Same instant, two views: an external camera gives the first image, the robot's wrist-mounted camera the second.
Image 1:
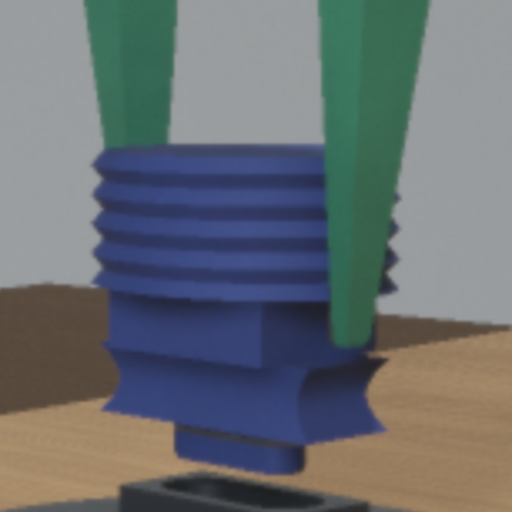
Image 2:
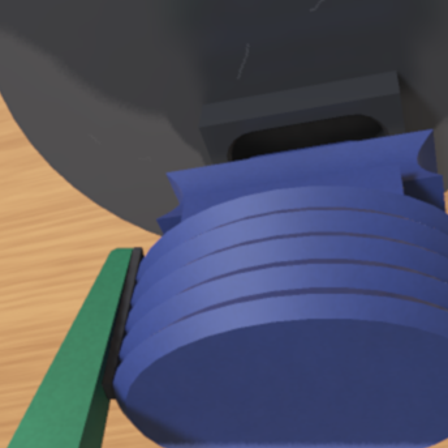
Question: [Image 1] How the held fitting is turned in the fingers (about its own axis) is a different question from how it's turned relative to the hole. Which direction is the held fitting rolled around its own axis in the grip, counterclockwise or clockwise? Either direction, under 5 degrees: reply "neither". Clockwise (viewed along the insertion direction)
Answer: counterclockwise

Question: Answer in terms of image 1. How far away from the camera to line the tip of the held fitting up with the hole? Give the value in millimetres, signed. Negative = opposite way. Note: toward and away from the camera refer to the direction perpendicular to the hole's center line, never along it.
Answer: +0.6

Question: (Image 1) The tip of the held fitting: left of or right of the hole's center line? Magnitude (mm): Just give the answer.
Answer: 0.5 mm left

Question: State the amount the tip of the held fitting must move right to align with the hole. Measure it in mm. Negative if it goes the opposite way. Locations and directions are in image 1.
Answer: +0.5

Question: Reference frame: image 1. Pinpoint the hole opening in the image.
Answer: (241, 492)

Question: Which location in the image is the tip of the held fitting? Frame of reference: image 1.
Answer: (238, 463)

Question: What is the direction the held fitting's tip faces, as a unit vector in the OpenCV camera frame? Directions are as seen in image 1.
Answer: [0.02, 0.98, 0.20]

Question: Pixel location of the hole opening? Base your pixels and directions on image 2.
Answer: (307, 151)

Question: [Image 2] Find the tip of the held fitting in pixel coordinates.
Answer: (306, 165)

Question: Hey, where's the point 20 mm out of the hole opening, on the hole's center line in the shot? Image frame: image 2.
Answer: (308, 220)

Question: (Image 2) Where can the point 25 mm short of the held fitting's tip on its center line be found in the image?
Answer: (306, 259)

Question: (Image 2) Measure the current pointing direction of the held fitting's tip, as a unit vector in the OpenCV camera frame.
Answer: [0.00, -0.71, 0.70]

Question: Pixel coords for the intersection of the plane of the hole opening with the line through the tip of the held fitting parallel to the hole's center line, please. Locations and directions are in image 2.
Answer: (306, 148)

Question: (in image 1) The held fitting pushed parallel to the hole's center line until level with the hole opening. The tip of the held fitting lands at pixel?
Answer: (238, 493)
